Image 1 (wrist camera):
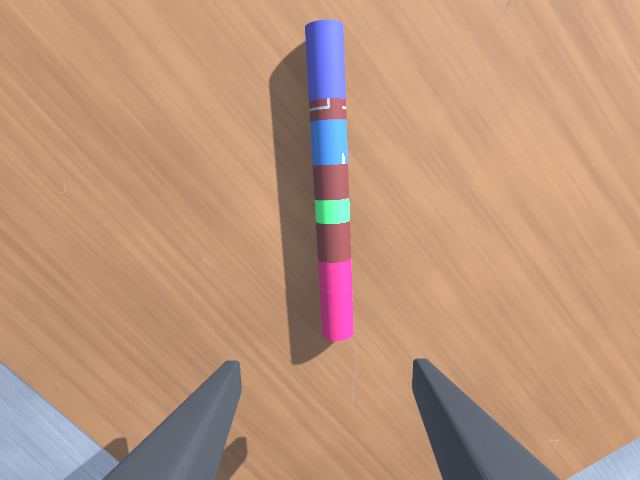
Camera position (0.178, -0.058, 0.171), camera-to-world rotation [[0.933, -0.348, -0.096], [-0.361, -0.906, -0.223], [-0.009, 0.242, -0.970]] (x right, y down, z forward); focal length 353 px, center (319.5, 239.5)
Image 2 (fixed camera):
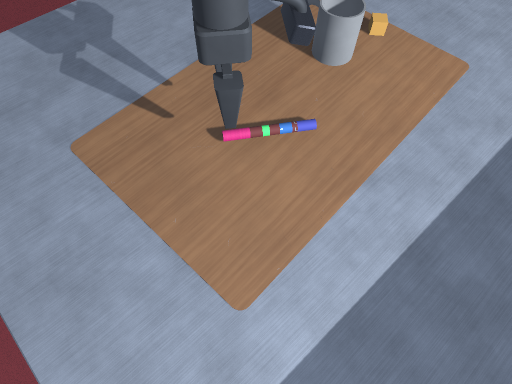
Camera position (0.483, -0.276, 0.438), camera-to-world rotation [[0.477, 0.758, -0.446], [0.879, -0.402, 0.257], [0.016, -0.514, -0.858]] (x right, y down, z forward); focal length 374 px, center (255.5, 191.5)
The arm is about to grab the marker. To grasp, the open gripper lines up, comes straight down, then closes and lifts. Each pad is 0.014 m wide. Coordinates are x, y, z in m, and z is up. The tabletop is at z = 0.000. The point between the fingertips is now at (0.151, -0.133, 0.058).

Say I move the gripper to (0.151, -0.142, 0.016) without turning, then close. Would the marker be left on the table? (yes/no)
yes
